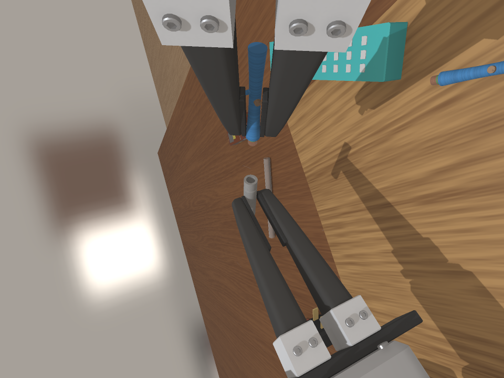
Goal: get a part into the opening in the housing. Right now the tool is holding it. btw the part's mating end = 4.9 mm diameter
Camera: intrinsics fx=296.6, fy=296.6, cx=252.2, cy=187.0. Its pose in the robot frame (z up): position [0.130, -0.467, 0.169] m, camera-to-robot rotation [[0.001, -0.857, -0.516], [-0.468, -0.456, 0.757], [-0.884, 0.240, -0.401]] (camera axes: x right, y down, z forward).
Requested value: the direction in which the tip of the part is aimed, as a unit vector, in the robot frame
[-0.90, 0.40, -0.17]
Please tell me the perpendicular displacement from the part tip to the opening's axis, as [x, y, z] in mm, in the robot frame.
[-0.5, -1.4, 0.8]
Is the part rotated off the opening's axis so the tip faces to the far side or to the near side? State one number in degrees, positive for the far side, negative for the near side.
7
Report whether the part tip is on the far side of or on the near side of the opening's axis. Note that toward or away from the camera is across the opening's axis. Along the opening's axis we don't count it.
far side
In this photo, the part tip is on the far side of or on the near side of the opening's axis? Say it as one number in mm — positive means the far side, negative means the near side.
1.7
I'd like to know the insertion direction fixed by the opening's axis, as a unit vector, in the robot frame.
[-0.95, 0.30, -0.12]
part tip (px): [252, 142]
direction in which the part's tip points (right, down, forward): [-0.04, 0.55, 0.84]
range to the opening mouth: 17.4 cm
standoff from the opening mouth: 27.0 mm
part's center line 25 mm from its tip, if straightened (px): [254, 101]
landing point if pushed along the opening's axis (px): [250, 177]
